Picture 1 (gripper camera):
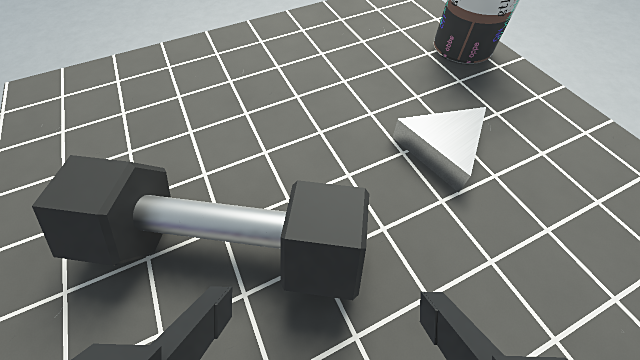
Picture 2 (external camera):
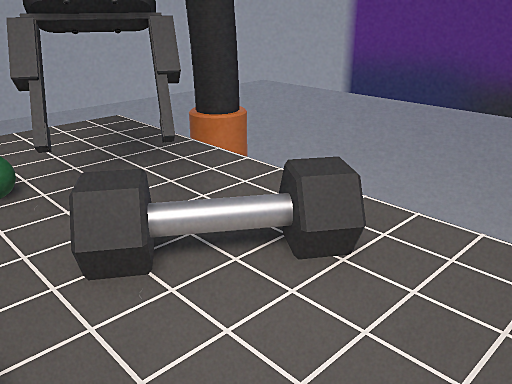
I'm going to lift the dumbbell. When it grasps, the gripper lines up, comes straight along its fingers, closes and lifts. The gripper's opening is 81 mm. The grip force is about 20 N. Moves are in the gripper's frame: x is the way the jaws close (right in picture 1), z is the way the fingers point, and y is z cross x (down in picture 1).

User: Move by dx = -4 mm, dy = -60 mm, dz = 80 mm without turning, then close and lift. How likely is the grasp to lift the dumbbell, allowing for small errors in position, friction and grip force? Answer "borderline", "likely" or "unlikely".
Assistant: unlikely
